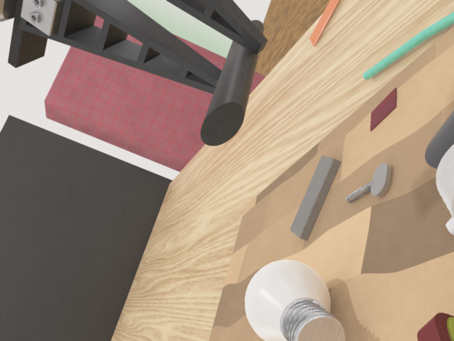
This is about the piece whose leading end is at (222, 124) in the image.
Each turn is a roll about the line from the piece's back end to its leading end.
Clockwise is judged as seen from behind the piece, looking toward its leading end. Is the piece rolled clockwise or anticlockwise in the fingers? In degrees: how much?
Anticlockwise, 13 degrees
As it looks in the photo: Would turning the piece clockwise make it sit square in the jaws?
No
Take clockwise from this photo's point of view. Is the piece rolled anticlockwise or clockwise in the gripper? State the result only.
Clockwise
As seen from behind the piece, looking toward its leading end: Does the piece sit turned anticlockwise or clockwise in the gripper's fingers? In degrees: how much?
Anticlockwise, 13 degrees
